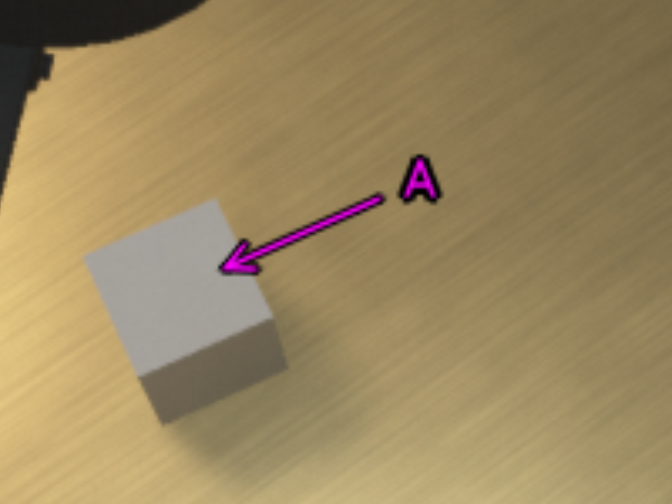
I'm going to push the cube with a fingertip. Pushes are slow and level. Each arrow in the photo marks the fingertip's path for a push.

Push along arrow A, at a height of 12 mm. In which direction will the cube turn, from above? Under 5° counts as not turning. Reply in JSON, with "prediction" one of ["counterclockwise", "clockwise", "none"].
{"prediction": "counterclockwise"}
